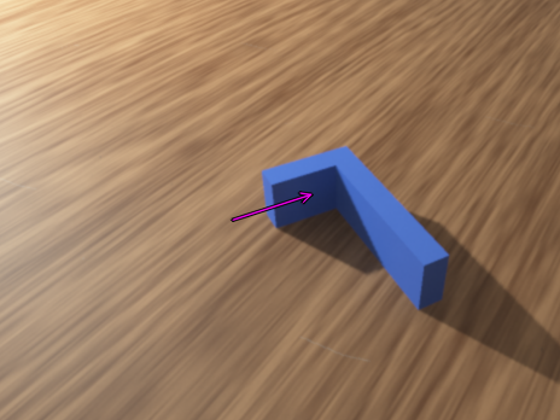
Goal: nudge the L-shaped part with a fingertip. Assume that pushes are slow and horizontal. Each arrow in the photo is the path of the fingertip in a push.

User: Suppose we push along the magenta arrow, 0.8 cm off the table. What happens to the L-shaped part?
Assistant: It slides, and turns clockwise by about 30° (seen from above).
